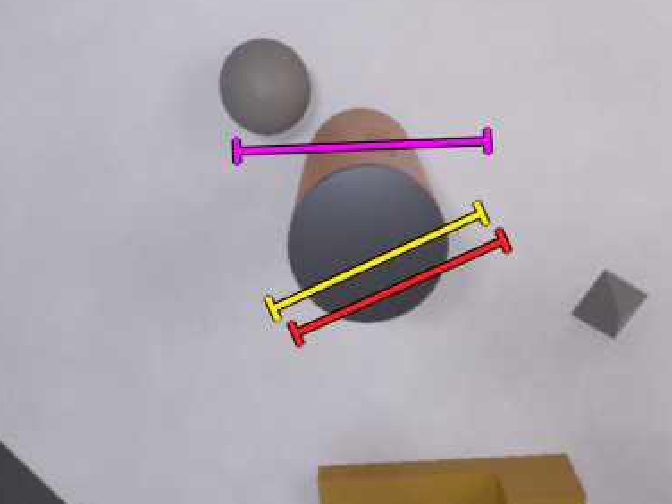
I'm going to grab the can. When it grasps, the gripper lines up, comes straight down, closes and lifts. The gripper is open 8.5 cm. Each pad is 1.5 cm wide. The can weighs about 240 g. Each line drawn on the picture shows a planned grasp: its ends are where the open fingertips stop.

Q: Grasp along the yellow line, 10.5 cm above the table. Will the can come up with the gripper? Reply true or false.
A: true
